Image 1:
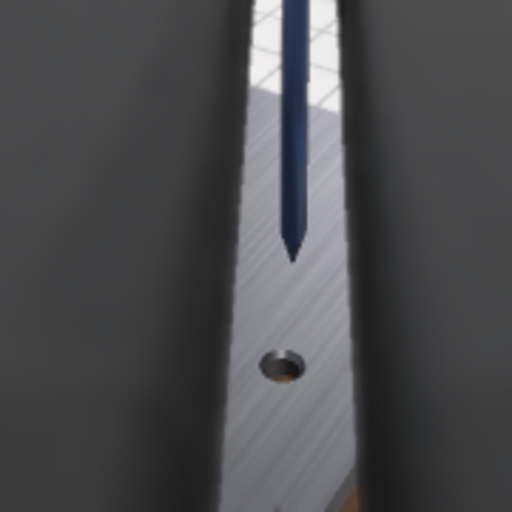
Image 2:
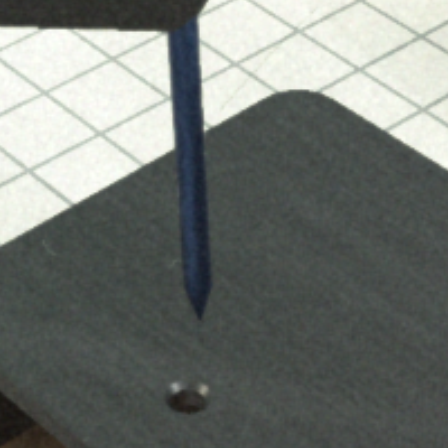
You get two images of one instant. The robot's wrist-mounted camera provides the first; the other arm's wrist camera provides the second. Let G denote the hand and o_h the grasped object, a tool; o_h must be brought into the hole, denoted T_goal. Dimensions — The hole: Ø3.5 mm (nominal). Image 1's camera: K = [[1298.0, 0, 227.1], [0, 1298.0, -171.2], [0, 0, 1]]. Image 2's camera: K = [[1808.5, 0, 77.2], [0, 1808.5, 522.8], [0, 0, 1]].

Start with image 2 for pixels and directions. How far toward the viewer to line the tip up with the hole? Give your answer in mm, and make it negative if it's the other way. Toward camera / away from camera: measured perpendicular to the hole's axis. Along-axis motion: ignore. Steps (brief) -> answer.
Image 2: tip at (199, 318), hole at (188, 396)
Image 1: tip at (292, 262), hole at (282, 365)
Let g be the gap along the axis, d the offset away from image 2's camera, and s the offset to the right in image 2
s ≈ 0.9 mm
In image 2 it looks 7.5 mm out along the axis: 0.71 g + 0.71 d = 7.5
In image 1 it looks 0.9 mm across the axis (right is positive): -0.95 d - 0.3 s = 0.9
Solving: g = 11.8 mm, d = -1.2 mm
Final answer: -1.2
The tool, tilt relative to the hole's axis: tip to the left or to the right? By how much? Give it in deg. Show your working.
Tip at (199, 318)
30 mm back along its center line: (183, 48)
If it were straight, that would be at (208, 52)
The difference has a component of 25.2 px to the left
At about 11.94 px/mm, that's 25.2 / 11.94 = 2.1 mm
Its tail end leans asin(2.1 / 30) = 4° that way, so its tip points to the right
Final answer: right, 4°
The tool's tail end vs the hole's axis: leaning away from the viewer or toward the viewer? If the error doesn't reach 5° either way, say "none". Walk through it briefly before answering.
If it were straight, the tool would be seen about 47° from end-on
It's seen about 49° from end-on
Its tail end leans 49 - 47 = 2° away from the viewer, so its tip points toward the viewer
Final answer: none
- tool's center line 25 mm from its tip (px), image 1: (295, 53)
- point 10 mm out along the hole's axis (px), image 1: (283, 285)
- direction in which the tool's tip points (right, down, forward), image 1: [0.01, 0.92, 0.40]
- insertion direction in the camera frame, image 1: [0.00, 0.94, 0.33]
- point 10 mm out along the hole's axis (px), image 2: (190, 324)
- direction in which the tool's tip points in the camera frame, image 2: [0.09, 0.68, 0.73]
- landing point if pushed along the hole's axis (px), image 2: (196, 405)
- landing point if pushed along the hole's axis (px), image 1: (291, 357)
